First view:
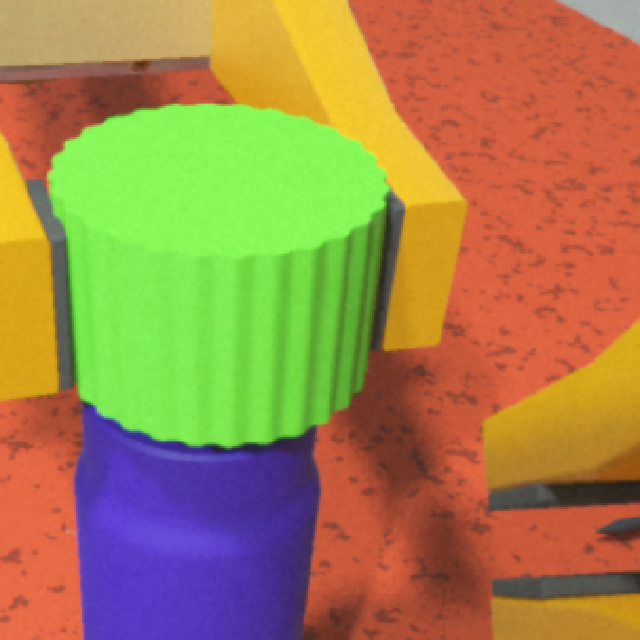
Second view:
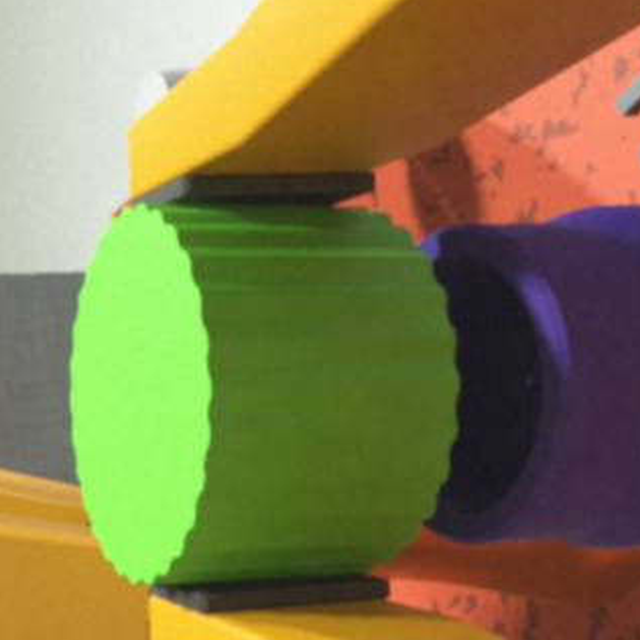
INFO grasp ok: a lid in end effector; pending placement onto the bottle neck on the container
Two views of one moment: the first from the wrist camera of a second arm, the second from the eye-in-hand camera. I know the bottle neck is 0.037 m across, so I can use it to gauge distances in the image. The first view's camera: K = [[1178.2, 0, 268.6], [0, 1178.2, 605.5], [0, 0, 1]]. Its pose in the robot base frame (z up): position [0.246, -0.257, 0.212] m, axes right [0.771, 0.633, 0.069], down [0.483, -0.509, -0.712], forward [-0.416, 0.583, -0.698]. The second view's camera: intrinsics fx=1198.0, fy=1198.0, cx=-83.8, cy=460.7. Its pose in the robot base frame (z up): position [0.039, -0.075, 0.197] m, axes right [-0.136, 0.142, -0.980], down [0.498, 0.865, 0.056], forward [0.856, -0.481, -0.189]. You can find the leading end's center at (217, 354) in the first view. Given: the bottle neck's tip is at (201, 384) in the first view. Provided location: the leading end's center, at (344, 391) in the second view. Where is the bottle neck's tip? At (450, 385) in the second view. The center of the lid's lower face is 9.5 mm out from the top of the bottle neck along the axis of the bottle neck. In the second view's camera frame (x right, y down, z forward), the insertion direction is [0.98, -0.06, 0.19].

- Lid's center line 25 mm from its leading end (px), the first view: (219, 189)
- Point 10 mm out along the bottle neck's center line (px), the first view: (203, 327)
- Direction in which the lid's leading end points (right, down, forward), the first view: [-0.05, 0.71, 0.71]
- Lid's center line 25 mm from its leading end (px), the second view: (147, 395)
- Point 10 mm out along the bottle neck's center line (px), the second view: (372, 389)
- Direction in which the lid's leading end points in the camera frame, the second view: [0.98, -0.03, 0.19]
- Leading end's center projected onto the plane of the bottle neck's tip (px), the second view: (416, 388)
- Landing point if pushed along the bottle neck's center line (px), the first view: (214, 409)

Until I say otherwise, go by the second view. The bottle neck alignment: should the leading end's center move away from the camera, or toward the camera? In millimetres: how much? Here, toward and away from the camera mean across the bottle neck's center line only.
Toward, 7 mm

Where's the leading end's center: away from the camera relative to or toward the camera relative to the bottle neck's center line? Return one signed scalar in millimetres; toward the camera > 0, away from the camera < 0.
-7

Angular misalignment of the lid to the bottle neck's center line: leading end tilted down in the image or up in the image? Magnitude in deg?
Down, 1.5°

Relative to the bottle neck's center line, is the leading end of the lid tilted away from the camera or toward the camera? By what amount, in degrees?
Toward, 0.1°

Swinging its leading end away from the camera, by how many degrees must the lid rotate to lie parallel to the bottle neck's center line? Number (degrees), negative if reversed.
0.1

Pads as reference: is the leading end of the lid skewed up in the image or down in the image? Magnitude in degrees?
Down, 1.7°

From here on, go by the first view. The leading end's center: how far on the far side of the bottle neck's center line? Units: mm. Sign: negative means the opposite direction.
-6
